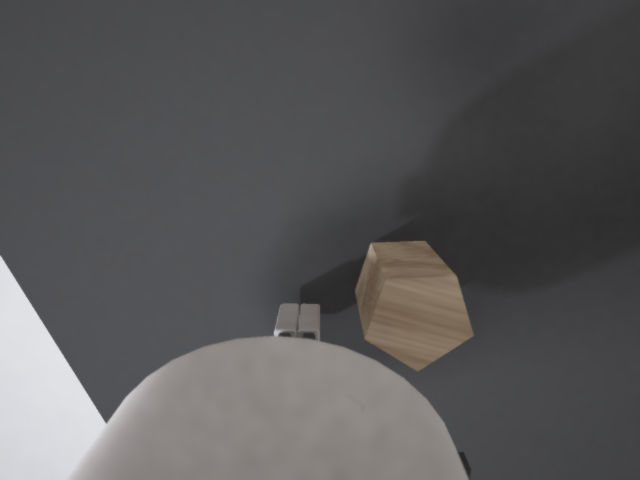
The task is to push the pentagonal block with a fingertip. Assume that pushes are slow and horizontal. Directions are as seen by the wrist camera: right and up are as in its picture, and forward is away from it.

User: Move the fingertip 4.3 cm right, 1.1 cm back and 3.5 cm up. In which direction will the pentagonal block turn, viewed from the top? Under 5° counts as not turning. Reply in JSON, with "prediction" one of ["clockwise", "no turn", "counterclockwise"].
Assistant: {"prediction": "clockwise"}

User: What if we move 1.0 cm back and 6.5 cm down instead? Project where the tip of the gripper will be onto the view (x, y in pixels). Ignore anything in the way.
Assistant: (299, 474)
